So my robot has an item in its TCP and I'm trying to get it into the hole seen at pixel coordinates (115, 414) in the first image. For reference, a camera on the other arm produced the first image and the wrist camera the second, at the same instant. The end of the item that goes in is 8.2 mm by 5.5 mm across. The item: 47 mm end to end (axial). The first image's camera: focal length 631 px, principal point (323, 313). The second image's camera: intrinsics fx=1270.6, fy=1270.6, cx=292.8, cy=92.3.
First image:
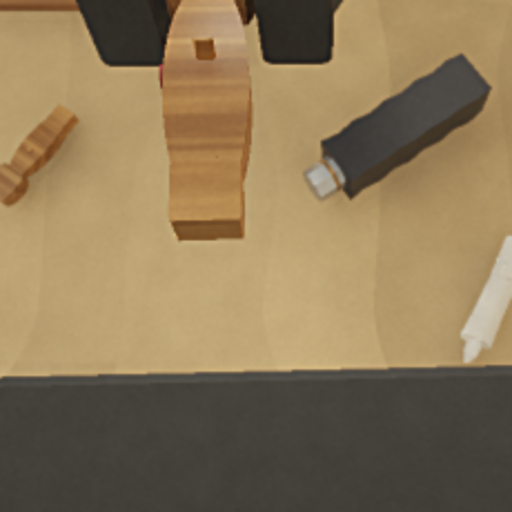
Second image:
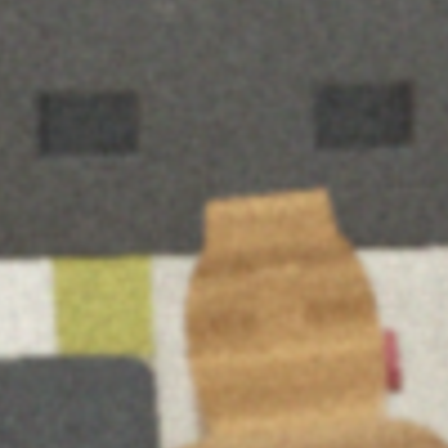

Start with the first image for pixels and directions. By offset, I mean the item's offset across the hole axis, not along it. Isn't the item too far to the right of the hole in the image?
Yes
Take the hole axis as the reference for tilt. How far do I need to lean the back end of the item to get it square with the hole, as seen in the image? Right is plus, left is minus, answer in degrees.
2°
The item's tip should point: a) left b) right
a
